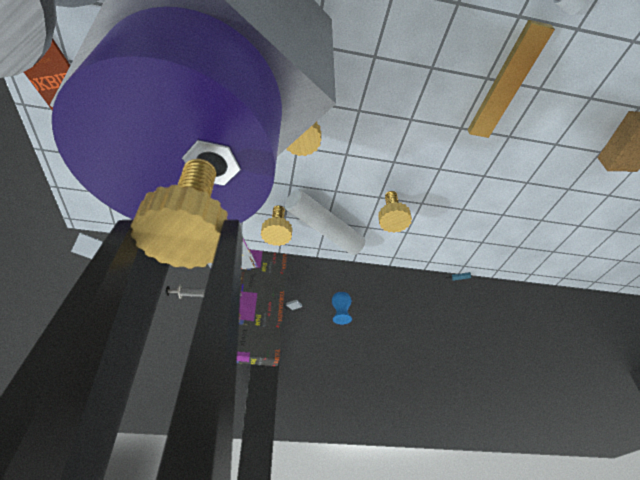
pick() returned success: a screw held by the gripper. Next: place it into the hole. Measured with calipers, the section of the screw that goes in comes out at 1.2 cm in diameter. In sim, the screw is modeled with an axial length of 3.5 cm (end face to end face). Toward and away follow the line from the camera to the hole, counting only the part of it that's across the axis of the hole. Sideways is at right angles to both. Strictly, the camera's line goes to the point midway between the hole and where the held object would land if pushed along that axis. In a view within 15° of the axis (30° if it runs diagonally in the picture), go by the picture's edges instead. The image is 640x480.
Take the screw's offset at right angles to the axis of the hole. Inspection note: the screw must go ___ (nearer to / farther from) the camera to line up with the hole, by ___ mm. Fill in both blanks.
Farther from, 5 mm

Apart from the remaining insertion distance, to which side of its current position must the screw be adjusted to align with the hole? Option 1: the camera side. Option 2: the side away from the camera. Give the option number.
2

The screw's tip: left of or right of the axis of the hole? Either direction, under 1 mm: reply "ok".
left

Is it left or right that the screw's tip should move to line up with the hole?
right

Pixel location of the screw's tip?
[200, 170]

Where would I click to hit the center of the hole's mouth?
[211, 164]

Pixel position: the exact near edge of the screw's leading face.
[203, 159]

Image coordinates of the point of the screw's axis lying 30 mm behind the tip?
[182, 229]

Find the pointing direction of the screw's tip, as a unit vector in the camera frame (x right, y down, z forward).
[0.00, -0.75, 0.66]

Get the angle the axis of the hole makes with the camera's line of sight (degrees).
40°

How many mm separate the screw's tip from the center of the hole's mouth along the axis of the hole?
11 mm

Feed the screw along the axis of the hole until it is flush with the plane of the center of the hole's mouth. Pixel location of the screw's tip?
[205, 153]
